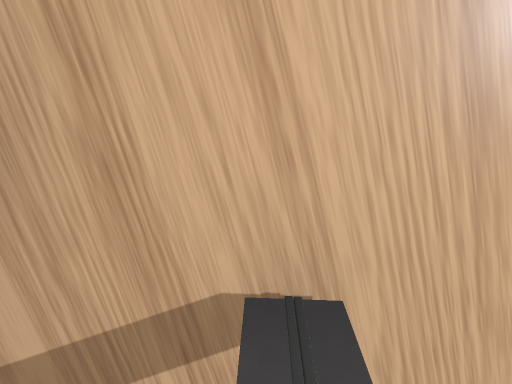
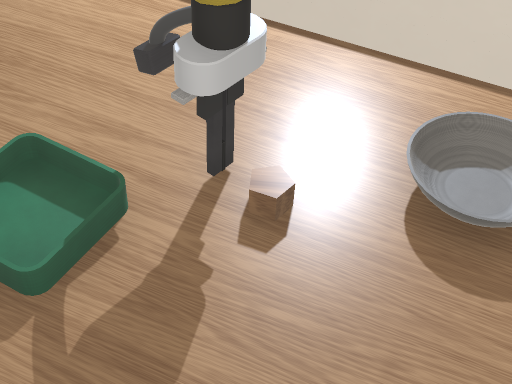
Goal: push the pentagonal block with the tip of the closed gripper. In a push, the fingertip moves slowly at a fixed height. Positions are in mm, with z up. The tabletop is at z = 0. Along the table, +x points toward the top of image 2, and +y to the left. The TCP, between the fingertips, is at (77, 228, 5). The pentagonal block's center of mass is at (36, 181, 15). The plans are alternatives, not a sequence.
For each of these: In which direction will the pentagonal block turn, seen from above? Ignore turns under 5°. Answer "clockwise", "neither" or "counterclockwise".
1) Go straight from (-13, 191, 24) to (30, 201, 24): clockwise
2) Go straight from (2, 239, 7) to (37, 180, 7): neither
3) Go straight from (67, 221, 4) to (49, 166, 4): clockwise
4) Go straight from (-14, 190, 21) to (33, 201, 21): clockwise
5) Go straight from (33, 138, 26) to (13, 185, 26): clockwise
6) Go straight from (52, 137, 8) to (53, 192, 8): counterclockwise
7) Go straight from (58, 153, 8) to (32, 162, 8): clockwise
